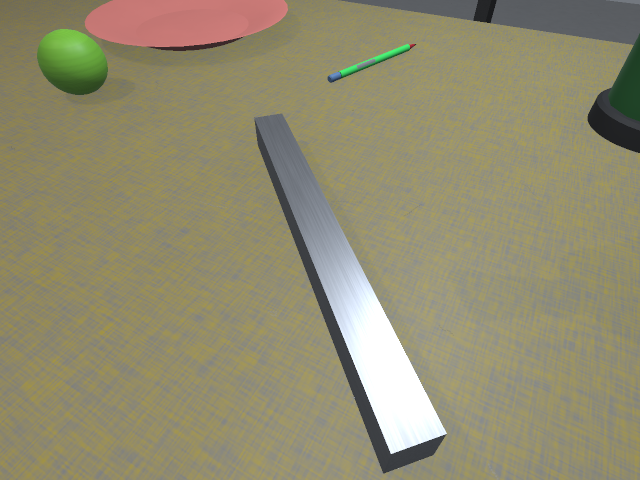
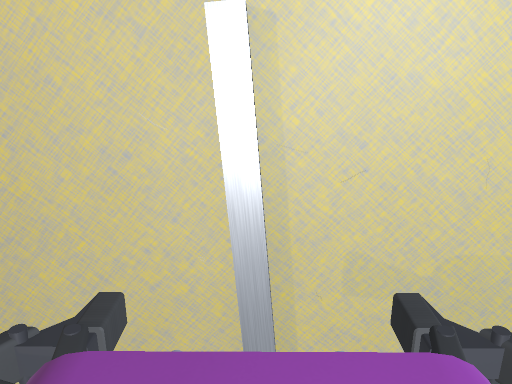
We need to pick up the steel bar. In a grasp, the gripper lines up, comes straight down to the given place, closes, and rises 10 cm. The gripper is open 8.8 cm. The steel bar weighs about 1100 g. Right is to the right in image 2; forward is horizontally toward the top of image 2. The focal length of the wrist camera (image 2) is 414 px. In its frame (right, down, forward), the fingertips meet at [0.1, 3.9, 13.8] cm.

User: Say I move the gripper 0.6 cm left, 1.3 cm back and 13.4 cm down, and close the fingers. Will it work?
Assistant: Yes

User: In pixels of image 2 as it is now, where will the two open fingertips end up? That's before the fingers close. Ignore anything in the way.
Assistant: [181, 208] and [317, 209]

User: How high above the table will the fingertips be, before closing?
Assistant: 1.5 cm

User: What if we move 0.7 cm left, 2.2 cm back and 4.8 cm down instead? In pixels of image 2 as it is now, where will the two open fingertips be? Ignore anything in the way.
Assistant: [147, 291] and [339, 291]

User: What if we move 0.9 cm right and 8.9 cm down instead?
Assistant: [192, 214] and [356, 215]
